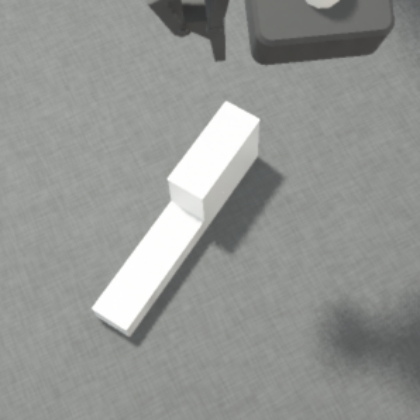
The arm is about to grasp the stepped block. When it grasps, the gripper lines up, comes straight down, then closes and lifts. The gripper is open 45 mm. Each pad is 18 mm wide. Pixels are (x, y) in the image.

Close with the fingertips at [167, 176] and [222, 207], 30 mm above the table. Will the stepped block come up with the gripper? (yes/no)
yes
